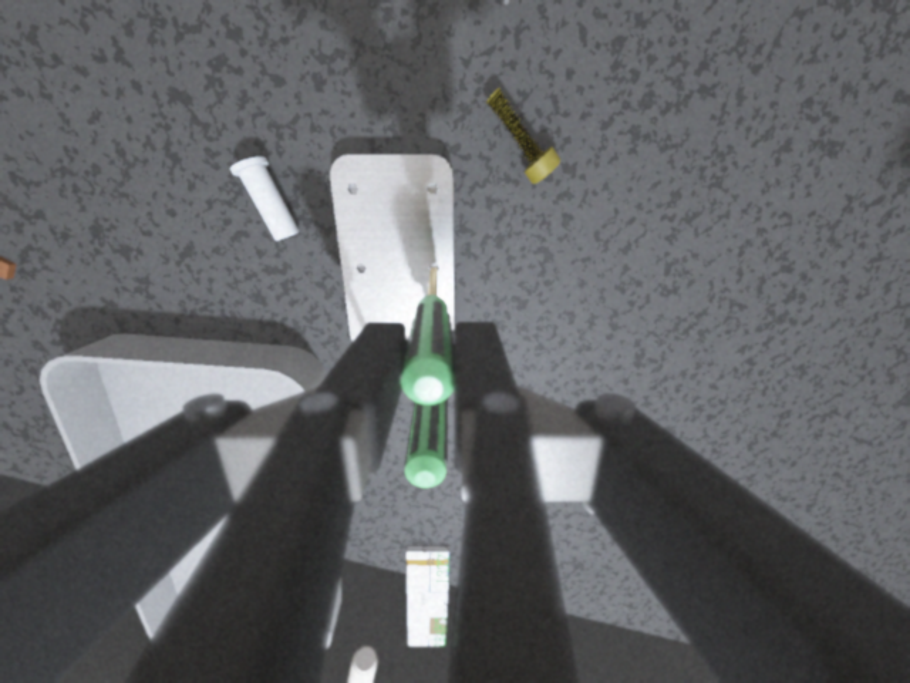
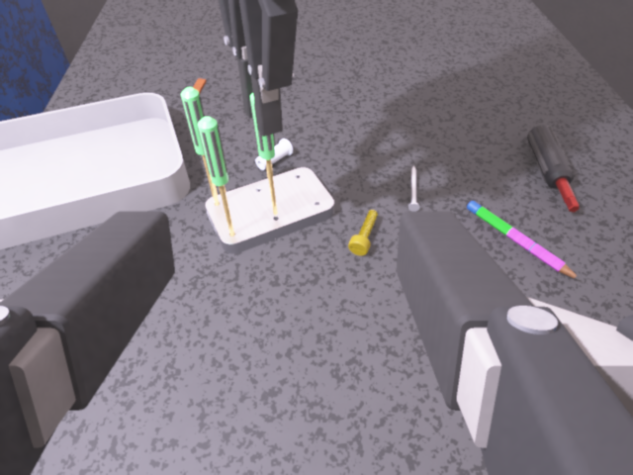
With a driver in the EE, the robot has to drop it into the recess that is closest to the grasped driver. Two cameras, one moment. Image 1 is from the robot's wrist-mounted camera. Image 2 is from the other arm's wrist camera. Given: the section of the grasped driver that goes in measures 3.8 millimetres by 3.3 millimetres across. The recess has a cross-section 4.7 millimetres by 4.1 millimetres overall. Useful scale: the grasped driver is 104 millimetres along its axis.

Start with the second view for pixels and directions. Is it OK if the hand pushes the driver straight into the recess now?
Yes. It's lined up and straight, so guide it straight in.
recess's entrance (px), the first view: [434, 268]
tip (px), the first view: [434, 270]
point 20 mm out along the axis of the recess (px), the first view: [432, 277]
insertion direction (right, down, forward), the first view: [-0.02, -0.39, 0.92]
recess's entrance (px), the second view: [275, 218]
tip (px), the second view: [275, 213]
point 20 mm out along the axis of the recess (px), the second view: [273, 199]
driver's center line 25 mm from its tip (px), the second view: [272, 189]
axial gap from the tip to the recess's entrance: 5.1 mm
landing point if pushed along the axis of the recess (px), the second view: [275, 218]
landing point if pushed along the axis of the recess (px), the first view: [434, 268]
